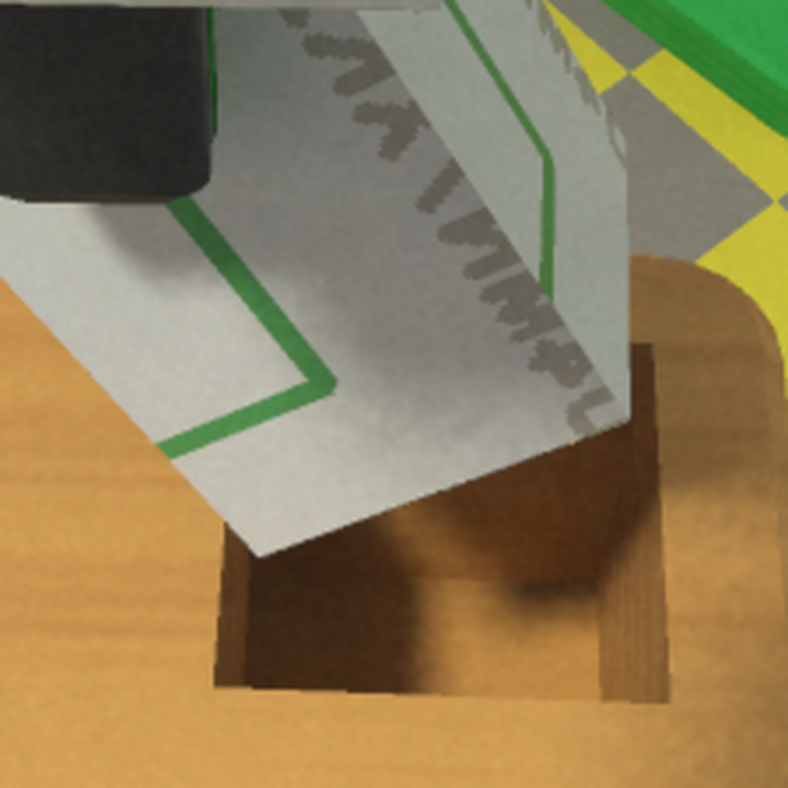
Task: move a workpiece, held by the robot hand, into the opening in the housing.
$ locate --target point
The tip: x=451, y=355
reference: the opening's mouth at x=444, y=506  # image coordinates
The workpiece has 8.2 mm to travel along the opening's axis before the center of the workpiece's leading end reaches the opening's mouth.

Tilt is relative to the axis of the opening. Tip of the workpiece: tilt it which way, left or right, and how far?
34° to the left
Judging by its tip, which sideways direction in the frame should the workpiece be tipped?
Left
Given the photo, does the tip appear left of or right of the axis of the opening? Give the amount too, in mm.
left, 0.4 mm
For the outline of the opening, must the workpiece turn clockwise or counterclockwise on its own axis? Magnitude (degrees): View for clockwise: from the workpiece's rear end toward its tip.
0°
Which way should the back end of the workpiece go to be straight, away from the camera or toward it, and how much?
Toward the camera, 8 degrees.
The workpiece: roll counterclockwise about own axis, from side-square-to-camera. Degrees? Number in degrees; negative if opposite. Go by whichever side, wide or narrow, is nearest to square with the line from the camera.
-26
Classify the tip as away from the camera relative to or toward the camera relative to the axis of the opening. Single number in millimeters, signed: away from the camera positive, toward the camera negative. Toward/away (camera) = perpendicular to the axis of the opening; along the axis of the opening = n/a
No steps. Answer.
4.3
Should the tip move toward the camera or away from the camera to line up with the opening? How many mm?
toward, 4.3 mm
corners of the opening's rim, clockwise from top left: x=239, y=327, x=653, y=343, x=671, y=704, x=212, y=687
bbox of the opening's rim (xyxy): [212, 327, 671, 704]
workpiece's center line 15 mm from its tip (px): x=303, y=153
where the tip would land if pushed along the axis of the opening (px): x=442, y=445
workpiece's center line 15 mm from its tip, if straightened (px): x=471, y=155
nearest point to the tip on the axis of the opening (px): x=453, y=418
